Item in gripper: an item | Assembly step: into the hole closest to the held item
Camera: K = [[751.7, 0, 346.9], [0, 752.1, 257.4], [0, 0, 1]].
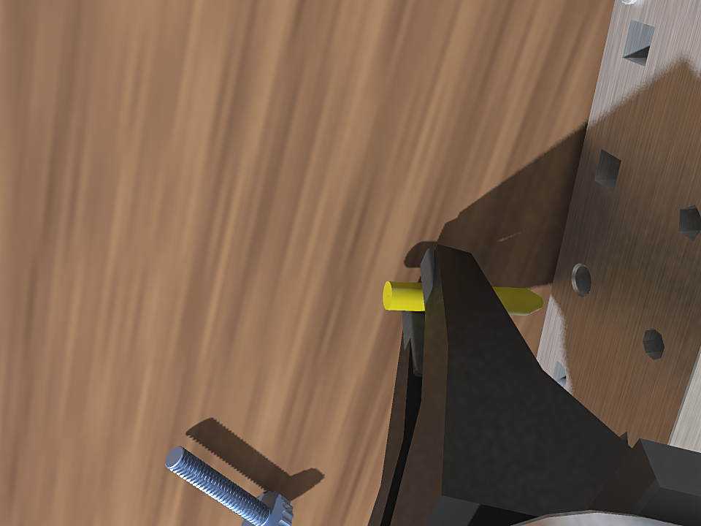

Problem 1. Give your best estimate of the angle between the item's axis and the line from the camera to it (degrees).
60 degrees

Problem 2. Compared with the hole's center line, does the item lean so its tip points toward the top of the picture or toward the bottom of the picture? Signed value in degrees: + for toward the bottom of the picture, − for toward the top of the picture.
8

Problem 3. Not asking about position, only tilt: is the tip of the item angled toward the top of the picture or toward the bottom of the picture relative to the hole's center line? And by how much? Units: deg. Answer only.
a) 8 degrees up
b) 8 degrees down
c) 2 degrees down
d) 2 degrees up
b

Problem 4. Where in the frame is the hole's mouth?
(581,280)

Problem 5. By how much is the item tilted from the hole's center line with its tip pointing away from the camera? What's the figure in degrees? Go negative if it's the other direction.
-1

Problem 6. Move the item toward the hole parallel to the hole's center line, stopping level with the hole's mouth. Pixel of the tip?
(576,299)

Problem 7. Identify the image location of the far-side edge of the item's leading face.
(536,302)

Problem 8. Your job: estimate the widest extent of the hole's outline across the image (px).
28 px

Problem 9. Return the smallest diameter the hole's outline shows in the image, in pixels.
16 px

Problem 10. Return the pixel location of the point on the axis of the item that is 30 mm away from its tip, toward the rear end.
(422,297)

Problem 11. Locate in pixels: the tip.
(539,302)

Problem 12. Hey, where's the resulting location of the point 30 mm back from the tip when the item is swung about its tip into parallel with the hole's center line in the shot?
(423,314)

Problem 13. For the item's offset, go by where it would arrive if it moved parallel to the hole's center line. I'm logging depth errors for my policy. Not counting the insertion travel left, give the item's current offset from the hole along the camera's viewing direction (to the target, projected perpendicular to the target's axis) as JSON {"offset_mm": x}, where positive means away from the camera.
{"offset_mm": 3}

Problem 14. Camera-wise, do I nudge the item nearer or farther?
nearer

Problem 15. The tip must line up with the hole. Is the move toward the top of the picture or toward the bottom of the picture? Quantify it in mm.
Up, 4 mm

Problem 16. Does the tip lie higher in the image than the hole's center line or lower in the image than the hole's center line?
Lower

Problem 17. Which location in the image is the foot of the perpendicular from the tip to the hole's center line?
(544,283)

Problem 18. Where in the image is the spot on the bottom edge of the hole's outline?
(582,294)
